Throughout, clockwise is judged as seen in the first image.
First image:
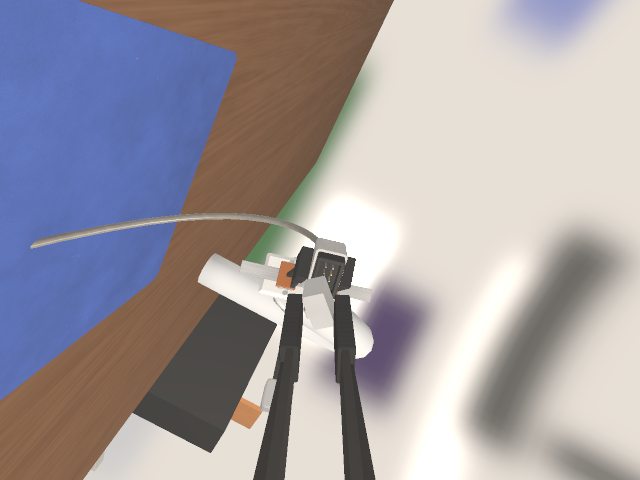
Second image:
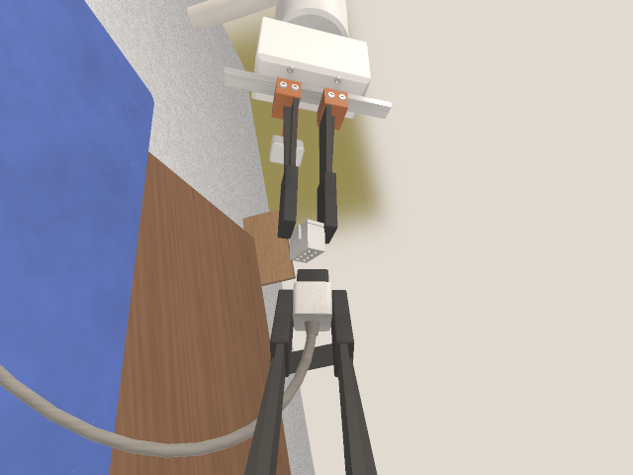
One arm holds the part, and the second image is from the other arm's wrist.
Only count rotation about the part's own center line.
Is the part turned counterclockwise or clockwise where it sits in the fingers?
counterclockwise
